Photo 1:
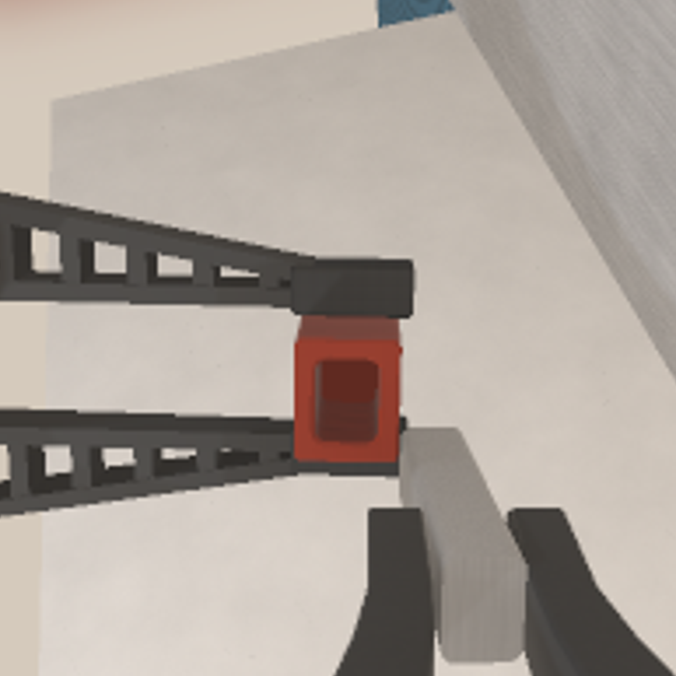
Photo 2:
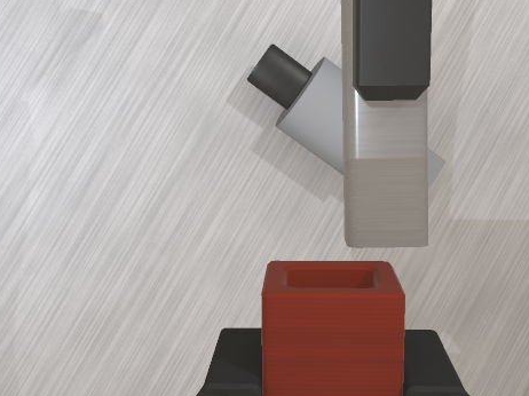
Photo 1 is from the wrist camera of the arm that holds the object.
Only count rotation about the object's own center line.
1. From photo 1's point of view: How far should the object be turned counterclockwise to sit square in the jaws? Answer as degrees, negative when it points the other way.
0
